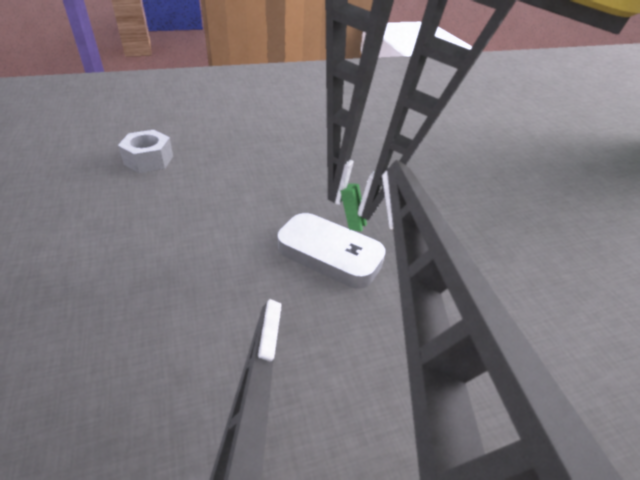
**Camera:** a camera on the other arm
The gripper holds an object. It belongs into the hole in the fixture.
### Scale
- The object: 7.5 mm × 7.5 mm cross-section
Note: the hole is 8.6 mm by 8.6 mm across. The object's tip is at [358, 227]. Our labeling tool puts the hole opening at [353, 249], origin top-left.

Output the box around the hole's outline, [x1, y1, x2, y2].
[344, 242, 362, 255]
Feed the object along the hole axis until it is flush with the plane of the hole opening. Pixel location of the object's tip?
[353, 254]
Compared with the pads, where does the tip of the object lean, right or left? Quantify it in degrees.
Right, 27 deg
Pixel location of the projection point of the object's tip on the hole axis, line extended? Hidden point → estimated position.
[358, 222]
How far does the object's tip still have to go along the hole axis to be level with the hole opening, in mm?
20.8 mm
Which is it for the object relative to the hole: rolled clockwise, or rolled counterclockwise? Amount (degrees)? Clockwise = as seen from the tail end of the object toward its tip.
Unclear from this view: somewhere between 7 deg clockwise and 20 deg counterclockwise. I'd look again from closer, or from another side.
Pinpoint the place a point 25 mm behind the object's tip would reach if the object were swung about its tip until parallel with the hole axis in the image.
[363, 190]
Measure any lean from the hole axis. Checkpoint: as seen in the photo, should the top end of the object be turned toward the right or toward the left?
right
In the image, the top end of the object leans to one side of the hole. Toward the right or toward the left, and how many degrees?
Toward the left, 18°
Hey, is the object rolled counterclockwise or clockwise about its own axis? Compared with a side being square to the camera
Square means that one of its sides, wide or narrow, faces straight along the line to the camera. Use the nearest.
Clockwise
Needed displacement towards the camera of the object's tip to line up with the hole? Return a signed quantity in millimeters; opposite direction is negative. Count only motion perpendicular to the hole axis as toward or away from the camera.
-4.2
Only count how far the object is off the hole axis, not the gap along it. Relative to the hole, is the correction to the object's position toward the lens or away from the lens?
Away from the lens
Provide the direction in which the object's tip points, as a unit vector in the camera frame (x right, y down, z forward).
[0.23, 0.82, 0.52]
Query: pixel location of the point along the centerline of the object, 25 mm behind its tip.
[349, 187]
